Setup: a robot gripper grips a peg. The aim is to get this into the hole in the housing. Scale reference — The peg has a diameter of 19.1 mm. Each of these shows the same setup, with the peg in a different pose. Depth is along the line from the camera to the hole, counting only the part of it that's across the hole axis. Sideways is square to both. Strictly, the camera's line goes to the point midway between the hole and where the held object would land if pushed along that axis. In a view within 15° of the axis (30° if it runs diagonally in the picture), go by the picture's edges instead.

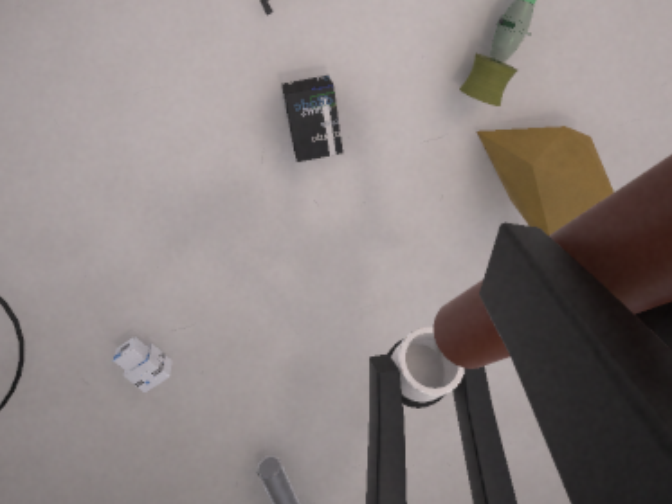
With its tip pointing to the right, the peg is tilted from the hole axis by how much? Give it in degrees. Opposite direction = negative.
-7.4
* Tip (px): (465, 333)
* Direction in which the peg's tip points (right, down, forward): [-0.16, 0.45, 0.88]

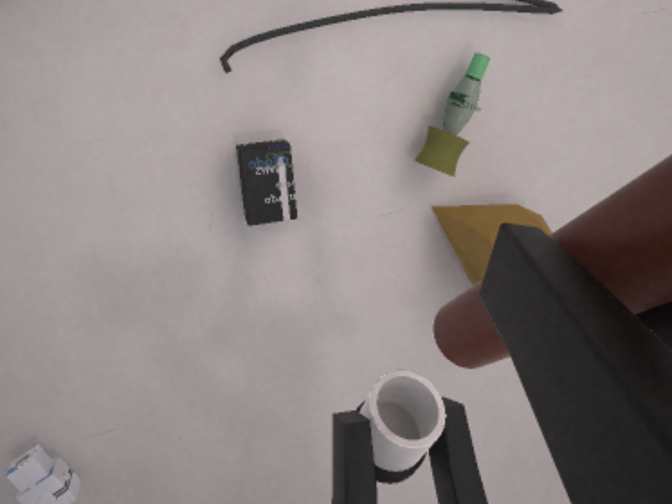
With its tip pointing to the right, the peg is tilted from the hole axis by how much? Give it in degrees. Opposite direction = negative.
-1.7
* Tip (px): (465, 333)
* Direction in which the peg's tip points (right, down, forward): [-0.16, 0.45, 0.88]

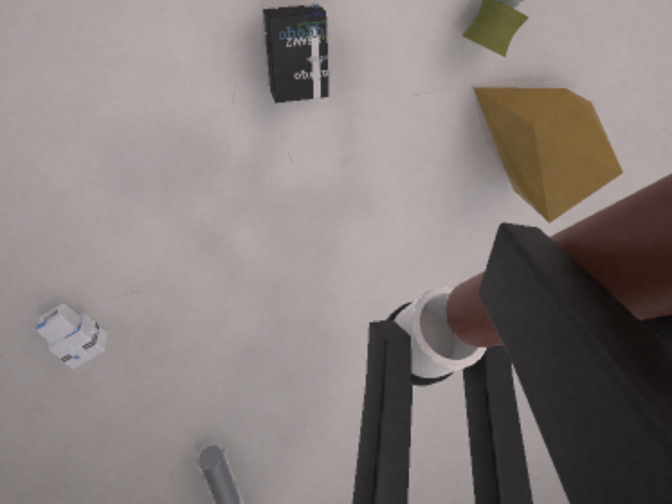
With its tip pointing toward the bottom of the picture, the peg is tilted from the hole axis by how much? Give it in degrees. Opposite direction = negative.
-3.6
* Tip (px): (478, 312)
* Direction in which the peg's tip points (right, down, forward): [-0.08, 0.36, 0.93]
